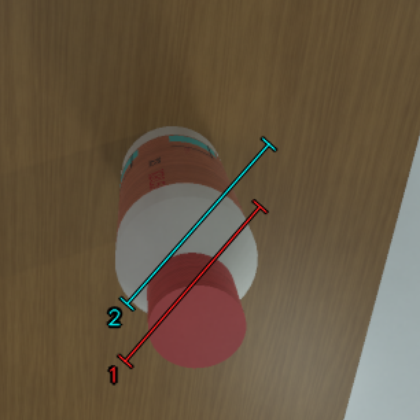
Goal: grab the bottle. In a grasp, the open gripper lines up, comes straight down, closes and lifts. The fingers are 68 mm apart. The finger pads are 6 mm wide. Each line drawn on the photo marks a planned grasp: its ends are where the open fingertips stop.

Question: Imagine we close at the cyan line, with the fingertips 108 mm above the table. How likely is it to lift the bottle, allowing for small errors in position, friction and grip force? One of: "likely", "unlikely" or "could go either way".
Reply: unlikely
